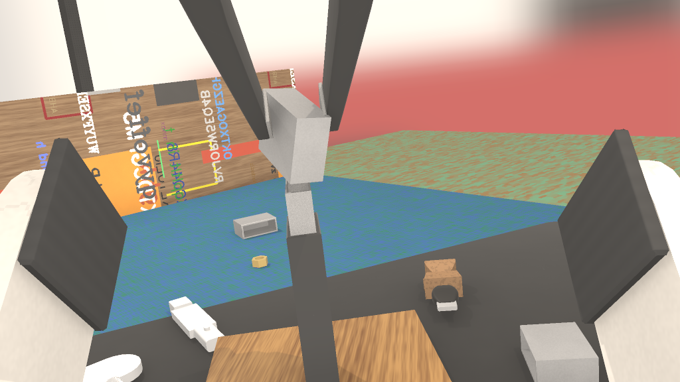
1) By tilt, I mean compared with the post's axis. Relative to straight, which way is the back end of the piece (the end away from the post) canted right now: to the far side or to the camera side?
Camera side
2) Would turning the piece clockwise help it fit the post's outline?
Yes.
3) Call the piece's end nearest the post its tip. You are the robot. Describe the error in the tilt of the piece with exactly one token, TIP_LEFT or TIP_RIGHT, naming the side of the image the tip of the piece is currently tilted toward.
TIP_LEFT
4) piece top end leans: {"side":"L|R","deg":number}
{"side":"R","deg":12}
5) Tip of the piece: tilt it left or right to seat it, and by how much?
Right by 12°
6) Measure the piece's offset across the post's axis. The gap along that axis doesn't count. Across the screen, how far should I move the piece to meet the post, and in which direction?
2.7 mm to the right
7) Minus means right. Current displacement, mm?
2.7 mm
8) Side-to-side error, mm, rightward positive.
-2.7 mm
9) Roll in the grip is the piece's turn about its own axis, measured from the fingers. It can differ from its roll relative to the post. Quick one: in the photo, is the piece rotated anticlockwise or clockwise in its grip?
It's rotated anticlockwise in its grip.
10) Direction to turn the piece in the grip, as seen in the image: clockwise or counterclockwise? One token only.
clockwise
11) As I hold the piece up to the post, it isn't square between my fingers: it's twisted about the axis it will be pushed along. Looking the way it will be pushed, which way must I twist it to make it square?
Clockwise
